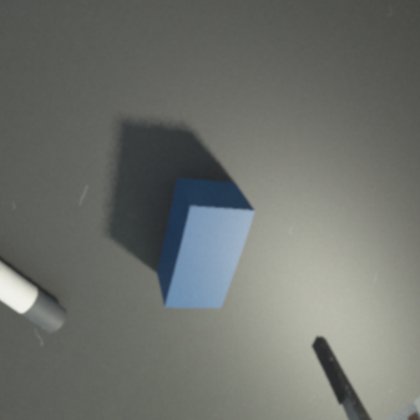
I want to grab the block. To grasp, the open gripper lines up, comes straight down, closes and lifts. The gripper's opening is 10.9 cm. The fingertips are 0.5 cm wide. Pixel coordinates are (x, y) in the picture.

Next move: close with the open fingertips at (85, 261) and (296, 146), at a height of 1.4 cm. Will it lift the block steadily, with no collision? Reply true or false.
false
